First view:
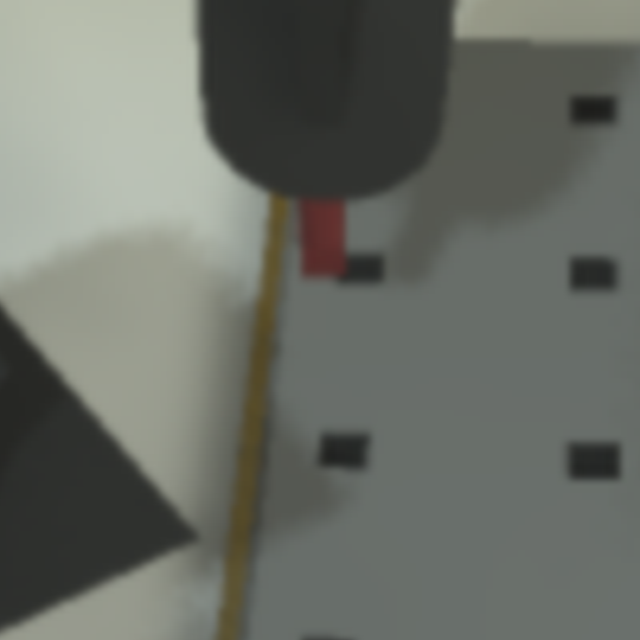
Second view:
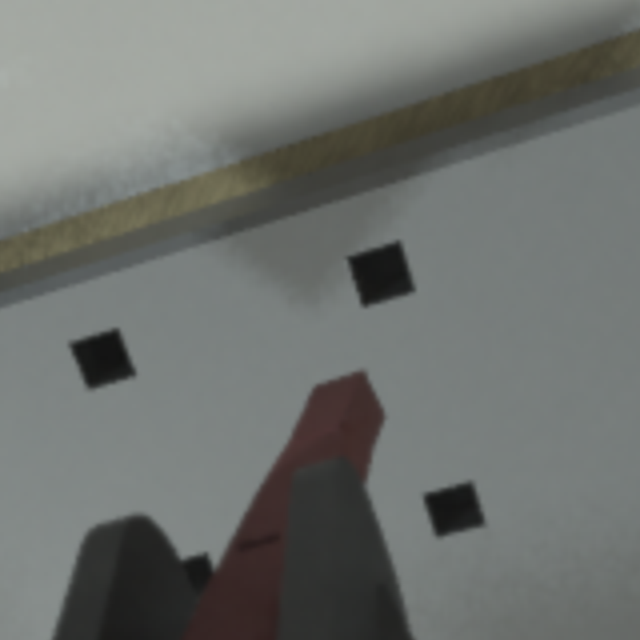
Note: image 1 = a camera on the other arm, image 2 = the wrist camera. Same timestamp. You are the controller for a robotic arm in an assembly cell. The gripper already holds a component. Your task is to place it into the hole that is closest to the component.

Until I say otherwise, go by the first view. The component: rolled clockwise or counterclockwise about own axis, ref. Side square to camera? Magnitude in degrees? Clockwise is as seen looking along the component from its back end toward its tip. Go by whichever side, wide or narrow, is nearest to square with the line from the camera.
Can't tell exactly from this view: probably between 9 degrees clockwise and 40 degrees counterclockwise. I'd look again from closer, or from another side.
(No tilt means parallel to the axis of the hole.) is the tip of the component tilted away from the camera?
yes
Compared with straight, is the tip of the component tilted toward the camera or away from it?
The tip is tilted 11° away from the camera.
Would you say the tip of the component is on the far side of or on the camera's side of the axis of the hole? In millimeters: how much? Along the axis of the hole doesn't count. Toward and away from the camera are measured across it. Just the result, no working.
2 mm to the camera's side
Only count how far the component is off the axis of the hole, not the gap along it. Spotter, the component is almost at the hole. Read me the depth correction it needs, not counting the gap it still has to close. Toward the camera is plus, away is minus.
-2 mm
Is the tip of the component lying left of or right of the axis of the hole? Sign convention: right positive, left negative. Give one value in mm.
-1
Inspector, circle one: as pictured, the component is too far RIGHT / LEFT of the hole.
Left
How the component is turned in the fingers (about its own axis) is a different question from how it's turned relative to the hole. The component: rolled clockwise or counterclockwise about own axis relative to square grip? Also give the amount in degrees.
7 degrees counterclockwise
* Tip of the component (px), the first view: (322, 260)
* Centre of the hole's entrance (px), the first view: (343, 450)
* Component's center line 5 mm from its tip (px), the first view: (321, 226)
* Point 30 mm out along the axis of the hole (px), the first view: (338, 214)
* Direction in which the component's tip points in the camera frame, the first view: [0.17, 0.53, 0.83]
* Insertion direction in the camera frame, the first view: [0.15, 0.69, 0.71]
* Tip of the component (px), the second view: (350, 399)
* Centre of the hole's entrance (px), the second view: (381, 274)
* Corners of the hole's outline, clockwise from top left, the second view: (348, 257), (400, 241), (414, 291), (363, 306)
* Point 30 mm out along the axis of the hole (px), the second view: (380, 432)
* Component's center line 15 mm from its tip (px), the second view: (302, 512)
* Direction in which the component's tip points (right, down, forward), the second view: [0.27, -0.59, 0.76]
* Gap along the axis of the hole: 26 mm
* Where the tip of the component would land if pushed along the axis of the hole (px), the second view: (356, 266)
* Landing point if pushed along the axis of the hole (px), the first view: (328, 463)
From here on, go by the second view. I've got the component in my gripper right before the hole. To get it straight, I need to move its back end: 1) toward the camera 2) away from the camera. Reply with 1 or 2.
1
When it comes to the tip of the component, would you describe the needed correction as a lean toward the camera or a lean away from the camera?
Away
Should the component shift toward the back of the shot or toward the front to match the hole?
Toward the back
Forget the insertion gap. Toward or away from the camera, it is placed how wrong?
Too much toward the camera
